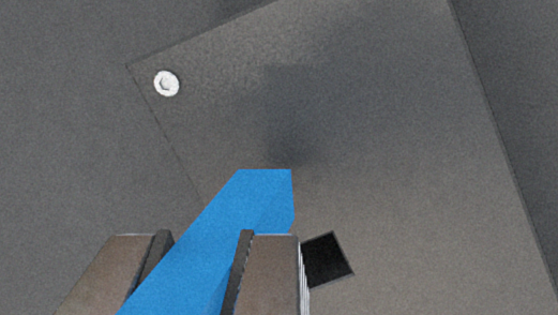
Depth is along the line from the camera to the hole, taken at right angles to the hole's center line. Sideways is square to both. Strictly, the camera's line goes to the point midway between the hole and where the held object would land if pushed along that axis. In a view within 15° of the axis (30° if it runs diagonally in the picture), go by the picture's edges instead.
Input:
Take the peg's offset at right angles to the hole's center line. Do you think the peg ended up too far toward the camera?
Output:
Yes

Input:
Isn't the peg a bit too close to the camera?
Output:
Yes

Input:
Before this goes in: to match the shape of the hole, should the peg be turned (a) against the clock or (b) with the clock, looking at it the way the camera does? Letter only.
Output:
a

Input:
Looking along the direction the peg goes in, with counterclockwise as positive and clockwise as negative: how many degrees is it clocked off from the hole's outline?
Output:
-22°

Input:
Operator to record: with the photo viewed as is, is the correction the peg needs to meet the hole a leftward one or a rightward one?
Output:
Rightward

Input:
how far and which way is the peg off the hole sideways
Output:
13.3 mm left
